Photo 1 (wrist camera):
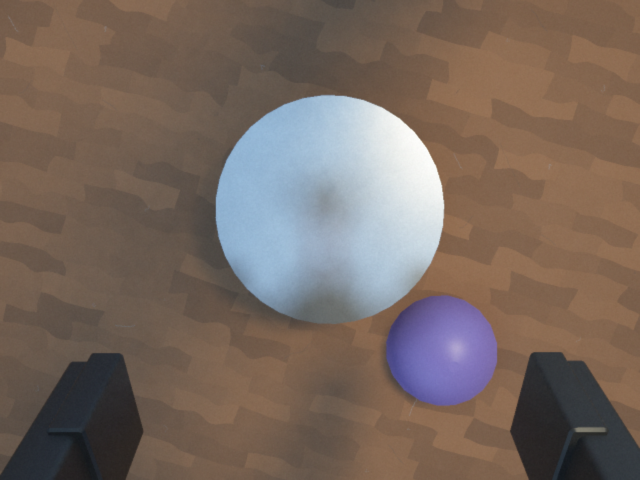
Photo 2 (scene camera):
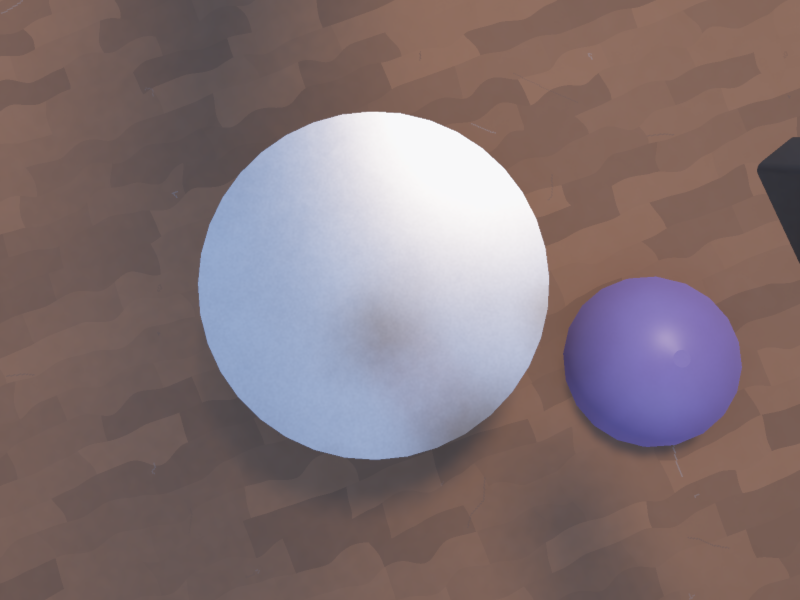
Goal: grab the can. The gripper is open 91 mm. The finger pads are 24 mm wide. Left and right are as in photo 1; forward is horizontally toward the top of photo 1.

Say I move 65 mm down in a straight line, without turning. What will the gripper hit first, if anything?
Nothing
